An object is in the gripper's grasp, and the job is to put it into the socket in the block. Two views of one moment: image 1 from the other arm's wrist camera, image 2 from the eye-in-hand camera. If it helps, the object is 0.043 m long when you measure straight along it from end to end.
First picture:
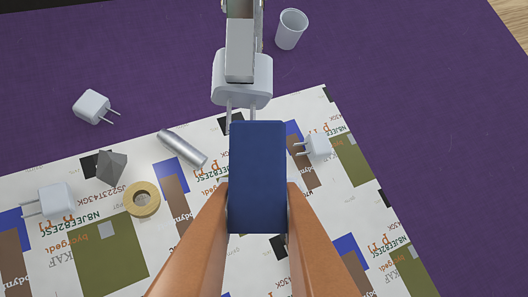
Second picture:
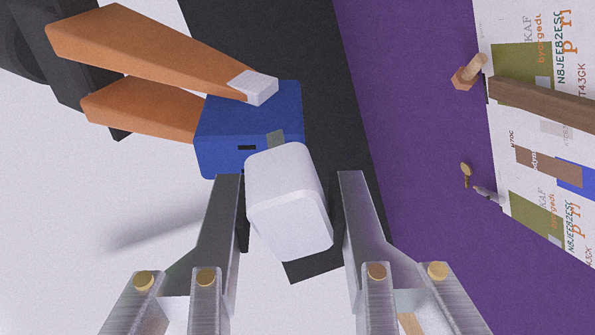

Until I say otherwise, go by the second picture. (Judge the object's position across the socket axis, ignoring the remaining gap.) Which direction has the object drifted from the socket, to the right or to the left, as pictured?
It has drifted to the right.
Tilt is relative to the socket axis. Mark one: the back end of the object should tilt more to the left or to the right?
left
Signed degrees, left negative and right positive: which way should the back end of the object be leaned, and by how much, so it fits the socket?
-6°
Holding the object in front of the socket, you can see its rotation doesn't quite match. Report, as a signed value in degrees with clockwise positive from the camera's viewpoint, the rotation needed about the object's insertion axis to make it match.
+17 degrees
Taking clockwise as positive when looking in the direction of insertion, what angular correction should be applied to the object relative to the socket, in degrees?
17°
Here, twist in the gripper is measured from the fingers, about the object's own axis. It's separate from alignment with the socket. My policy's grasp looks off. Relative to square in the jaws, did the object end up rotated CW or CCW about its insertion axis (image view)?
CCW
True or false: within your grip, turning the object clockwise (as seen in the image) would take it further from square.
False
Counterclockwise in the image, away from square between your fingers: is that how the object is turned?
Yes
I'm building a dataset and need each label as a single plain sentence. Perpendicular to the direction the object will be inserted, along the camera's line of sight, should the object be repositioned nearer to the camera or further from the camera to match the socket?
It should be repositioned further from the camera.
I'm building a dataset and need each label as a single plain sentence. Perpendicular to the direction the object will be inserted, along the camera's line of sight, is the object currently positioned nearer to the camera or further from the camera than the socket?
It is positioned nearer to the camera.
